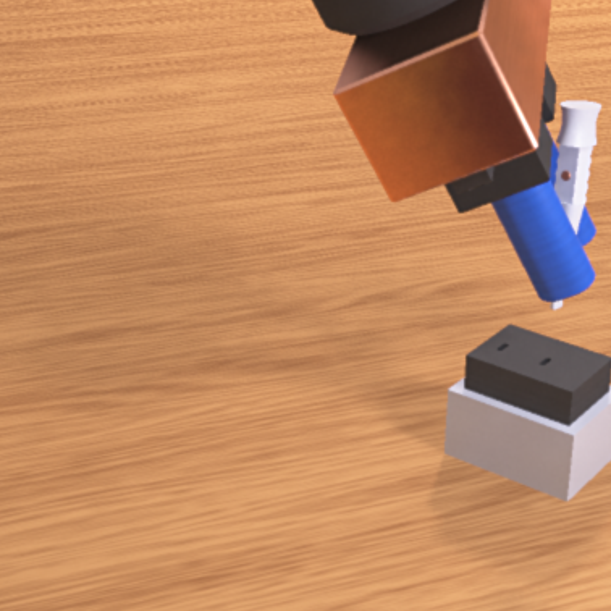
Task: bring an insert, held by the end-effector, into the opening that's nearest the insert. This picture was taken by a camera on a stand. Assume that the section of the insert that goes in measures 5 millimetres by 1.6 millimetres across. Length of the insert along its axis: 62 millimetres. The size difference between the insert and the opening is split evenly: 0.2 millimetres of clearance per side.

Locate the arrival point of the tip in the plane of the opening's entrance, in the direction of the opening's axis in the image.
(551, 356)

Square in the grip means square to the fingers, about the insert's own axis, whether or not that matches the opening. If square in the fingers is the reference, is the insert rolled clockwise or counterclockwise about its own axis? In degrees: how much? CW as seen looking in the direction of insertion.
Hard to tell from this view: somewhere between 71.0 deg clockwise and 26.0 deg clockwise. A closer look or another angle would help.

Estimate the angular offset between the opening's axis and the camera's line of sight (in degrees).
61.9

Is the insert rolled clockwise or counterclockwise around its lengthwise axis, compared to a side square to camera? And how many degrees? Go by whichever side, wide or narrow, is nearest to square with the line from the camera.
Unclear from this view: somewhere between 41.0 deg clockwise and 4.0 deg counterclockwise. A closer look or another angle would help.

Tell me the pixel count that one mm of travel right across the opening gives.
3.4

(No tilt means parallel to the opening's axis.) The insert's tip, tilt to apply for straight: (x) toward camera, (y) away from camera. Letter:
y

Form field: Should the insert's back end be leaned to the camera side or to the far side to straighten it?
The back end should be leaned 7.5° to the camera side.

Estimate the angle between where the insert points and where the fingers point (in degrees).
32.3

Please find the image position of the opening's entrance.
(545, 361)

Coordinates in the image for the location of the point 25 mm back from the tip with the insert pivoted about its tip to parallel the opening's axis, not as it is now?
(563, 230)

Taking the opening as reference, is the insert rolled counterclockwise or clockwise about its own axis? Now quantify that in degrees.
Can't tell exactly from this view: somewhere between 44.0 deg clockwise and 1.0 deg counterclockwise. I'd look again from closer, or from another side.

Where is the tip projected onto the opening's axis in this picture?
(550, 312)

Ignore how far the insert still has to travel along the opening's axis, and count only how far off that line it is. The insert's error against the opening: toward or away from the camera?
Away

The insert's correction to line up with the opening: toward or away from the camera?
Toward

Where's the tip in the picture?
(556, 307)

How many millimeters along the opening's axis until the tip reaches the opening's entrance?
16.7 mm
